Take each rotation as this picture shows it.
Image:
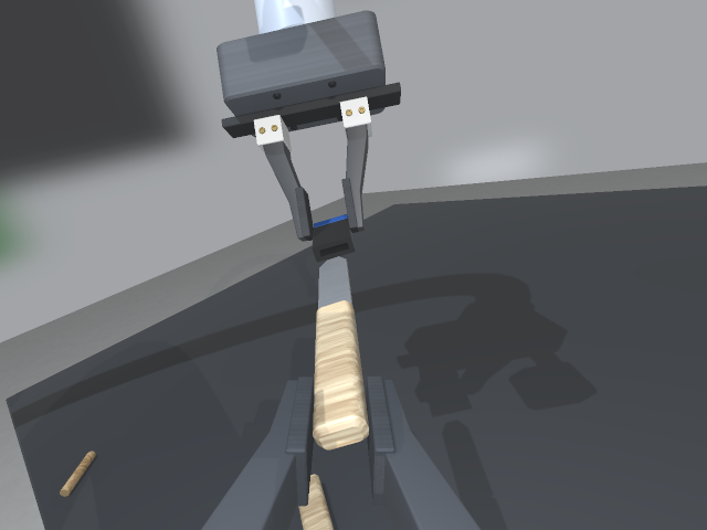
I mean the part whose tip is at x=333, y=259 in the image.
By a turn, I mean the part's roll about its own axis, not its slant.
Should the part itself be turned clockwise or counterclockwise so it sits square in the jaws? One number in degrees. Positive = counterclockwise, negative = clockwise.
-19

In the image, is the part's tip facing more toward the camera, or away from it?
Away
